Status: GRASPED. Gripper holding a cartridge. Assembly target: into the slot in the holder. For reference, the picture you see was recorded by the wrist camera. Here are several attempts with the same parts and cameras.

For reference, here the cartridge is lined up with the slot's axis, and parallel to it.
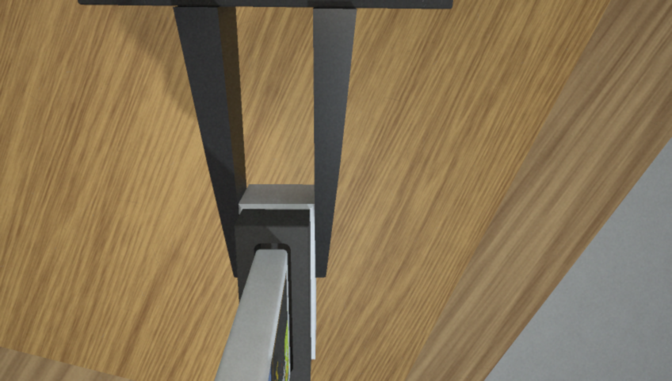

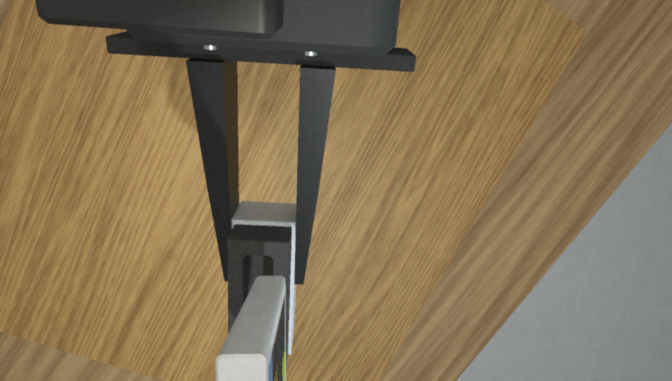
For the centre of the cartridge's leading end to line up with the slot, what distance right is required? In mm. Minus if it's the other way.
-7.5
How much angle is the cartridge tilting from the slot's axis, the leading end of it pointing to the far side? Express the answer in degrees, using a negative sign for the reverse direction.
14
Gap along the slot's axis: 29.1 mm

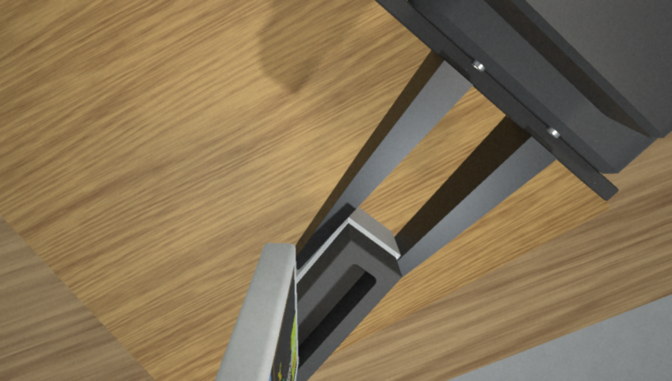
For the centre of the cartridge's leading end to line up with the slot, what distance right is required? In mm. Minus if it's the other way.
14.6
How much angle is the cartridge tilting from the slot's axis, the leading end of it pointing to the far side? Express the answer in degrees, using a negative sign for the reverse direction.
-4
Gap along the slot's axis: 12.1 mm
